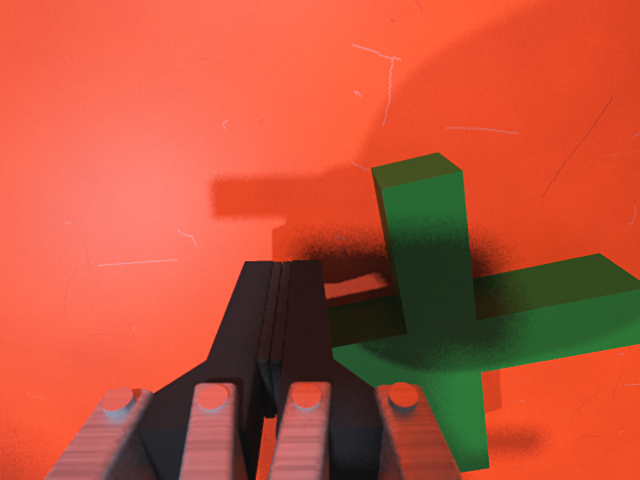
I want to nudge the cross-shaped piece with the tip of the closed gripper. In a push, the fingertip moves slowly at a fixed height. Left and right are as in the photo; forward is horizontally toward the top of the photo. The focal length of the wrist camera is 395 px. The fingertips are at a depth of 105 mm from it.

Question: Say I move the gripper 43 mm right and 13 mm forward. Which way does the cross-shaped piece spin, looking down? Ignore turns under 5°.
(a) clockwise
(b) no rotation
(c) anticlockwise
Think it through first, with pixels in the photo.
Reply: The push goes from [284, 287] to [452, 241].
In the photo, it goes mostly right.
The center of mass is at [435, 331].
The push's line passes above the center of mass.
Pushing right, above the center of mass, turns it clockwise.
Answer: a

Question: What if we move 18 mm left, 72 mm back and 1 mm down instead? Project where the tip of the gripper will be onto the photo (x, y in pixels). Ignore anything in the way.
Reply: [241, 467]

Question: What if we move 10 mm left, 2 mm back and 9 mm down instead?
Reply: [251, 275]
